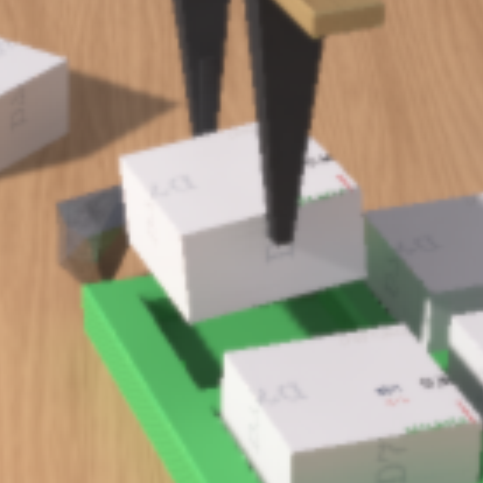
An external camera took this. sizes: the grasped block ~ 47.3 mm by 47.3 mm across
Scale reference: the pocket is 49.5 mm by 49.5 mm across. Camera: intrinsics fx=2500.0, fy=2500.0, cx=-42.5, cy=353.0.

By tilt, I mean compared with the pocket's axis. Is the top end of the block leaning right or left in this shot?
Left.

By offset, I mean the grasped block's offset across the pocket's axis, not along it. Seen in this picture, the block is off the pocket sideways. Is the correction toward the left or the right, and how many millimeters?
Toward the right, 5.0 mm
